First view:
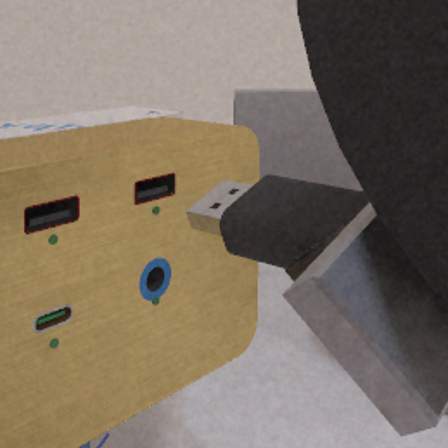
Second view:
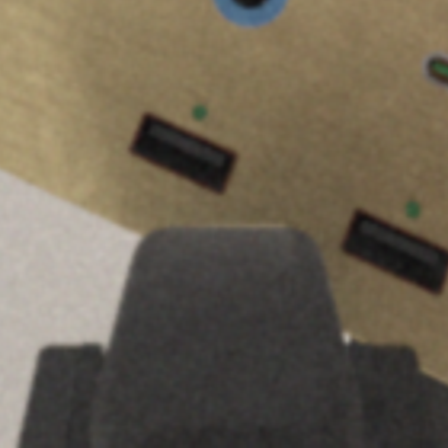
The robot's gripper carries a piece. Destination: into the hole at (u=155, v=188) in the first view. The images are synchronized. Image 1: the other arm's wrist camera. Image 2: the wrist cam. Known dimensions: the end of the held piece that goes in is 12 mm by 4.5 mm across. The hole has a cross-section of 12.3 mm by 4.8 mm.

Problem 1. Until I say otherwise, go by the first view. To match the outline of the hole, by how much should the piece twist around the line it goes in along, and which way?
Clockwise, 23°.
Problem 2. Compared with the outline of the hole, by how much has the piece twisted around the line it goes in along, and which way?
Anticlockwise, 23°.
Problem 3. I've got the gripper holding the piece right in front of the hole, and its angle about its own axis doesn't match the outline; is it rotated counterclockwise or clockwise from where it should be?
It's rotated 23° counterclockwise from where it should be.
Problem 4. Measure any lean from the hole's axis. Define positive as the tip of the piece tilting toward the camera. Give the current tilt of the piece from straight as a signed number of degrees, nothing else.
-4
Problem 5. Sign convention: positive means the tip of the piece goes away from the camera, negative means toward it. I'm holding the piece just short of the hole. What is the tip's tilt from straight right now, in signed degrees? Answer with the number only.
4
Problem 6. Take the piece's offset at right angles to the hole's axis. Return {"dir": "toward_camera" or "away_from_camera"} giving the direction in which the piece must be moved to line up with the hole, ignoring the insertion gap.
{"dir": "away_from_camera"}
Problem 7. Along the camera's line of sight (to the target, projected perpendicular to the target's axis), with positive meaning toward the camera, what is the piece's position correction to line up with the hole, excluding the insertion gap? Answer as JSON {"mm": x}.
{"mm": -8.2}
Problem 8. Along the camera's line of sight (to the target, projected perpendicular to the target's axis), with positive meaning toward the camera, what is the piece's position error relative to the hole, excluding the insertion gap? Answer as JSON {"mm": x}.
{"mm": 8.2}
